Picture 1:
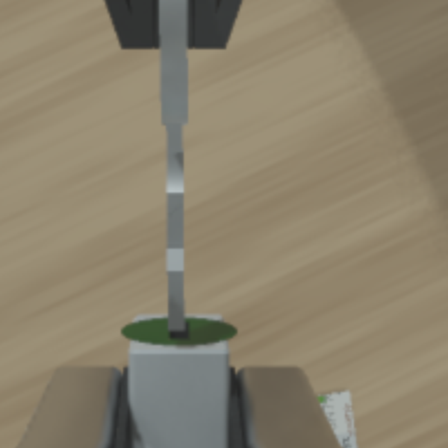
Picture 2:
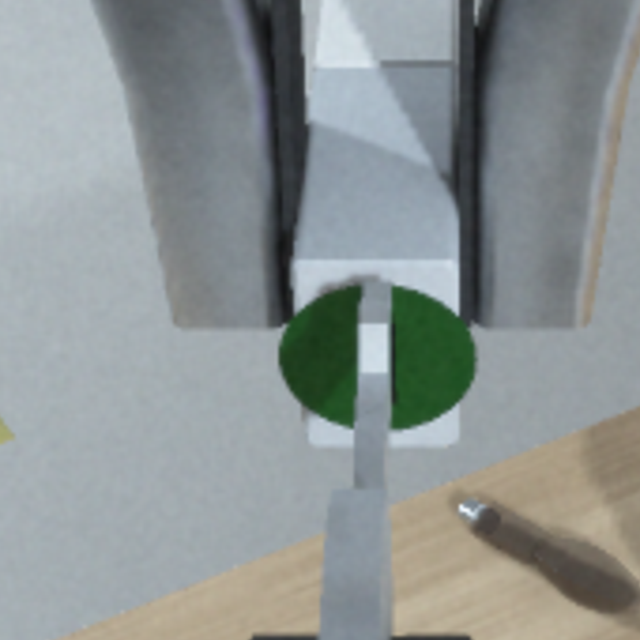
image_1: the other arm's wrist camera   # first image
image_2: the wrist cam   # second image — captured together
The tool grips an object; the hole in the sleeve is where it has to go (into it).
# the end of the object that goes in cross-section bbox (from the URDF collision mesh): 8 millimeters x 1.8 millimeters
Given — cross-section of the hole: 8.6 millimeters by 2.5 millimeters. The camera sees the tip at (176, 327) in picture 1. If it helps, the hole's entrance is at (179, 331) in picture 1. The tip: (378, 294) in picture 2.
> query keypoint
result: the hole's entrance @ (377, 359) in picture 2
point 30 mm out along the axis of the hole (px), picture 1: (179, 79)
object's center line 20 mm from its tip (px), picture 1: (174, 151)
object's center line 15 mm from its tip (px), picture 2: (371, 453)
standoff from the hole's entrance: 2.4 mm
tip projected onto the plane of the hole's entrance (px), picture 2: (379, 272)
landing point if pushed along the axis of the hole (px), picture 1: (176, 348)
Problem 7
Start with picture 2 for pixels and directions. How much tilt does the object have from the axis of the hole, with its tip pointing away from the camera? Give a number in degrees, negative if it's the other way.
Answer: 1
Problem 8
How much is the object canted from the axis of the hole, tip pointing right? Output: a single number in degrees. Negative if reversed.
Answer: 0
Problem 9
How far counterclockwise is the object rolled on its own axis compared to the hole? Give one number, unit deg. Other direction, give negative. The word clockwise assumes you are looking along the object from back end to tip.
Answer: 0
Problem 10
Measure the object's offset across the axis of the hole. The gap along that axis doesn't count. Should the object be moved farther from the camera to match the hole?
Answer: Yes
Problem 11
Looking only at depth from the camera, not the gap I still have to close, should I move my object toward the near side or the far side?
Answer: Toward the far side.
